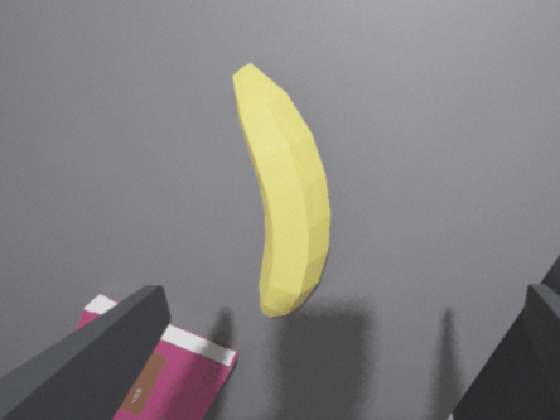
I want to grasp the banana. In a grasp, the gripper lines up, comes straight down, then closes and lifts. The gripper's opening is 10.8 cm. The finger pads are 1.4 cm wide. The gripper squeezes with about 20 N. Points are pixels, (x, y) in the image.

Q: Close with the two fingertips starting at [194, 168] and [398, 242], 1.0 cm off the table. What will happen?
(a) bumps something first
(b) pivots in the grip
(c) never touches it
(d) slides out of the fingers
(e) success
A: e
